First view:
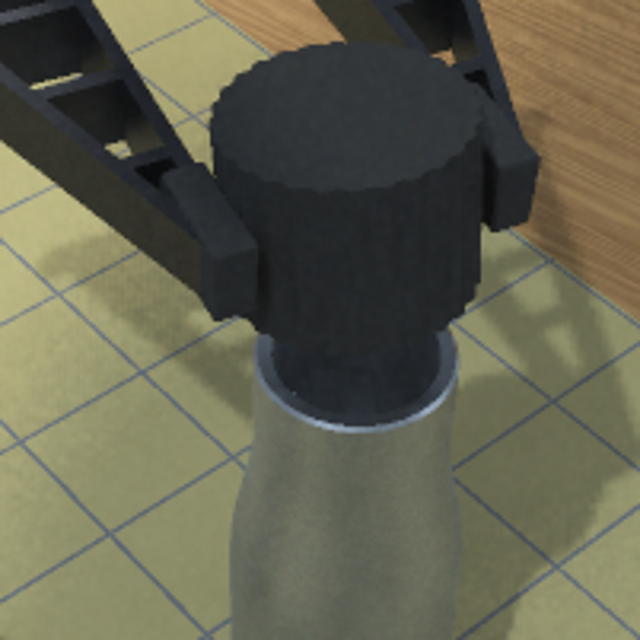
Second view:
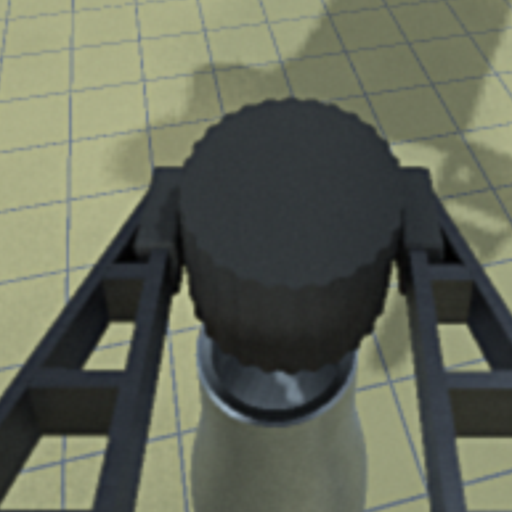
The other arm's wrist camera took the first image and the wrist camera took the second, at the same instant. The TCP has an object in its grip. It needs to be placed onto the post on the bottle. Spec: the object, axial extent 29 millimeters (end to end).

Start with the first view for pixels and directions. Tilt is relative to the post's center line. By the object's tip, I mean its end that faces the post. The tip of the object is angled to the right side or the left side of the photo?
It is angled to the right side.
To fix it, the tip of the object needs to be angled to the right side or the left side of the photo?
It needs to be angled to the left side.
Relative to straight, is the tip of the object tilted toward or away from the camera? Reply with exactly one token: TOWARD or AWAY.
TOWARD
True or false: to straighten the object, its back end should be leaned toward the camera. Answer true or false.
true
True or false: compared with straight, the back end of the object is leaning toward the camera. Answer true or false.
false
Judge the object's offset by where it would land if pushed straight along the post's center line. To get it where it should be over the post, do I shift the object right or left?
right
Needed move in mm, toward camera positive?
-2.7 mm
